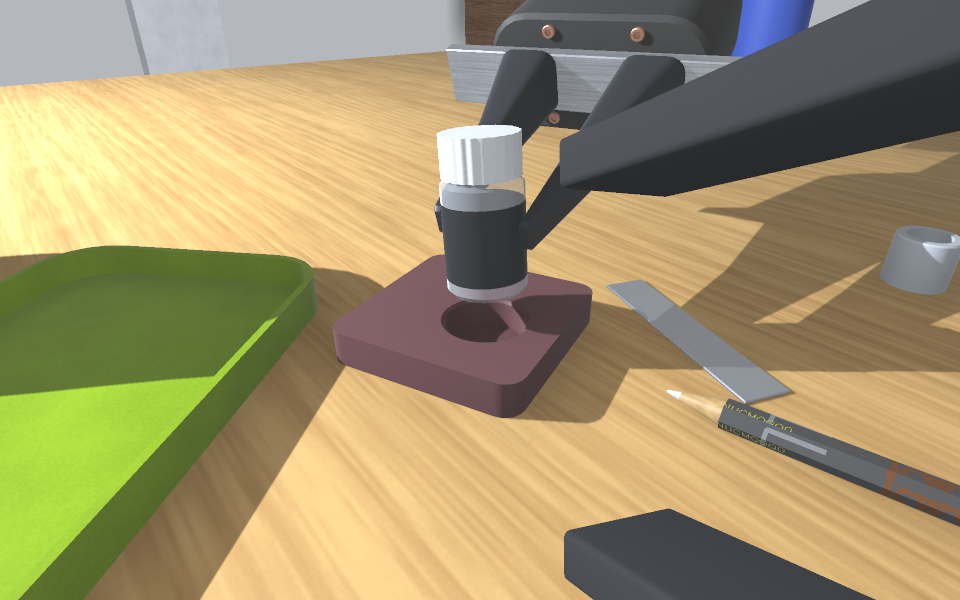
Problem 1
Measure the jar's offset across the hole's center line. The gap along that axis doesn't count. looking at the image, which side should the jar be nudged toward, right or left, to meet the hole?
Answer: left

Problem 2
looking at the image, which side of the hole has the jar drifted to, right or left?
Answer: right

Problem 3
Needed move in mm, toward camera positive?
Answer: 4 mm

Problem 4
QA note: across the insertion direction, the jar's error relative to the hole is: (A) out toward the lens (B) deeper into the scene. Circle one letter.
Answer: B

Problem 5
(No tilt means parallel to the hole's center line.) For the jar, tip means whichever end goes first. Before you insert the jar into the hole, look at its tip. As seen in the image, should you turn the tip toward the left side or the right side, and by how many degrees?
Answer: The left side, 3 degrees

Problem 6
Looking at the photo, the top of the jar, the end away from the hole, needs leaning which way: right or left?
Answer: right

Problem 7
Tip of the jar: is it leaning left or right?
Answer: Right.

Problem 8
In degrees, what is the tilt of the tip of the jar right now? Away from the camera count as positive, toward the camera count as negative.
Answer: -4°

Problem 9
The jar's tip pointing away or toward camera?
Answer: toward

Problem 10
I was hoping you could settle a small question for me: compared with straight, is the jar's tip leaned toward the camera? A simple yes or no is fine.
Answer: Yes
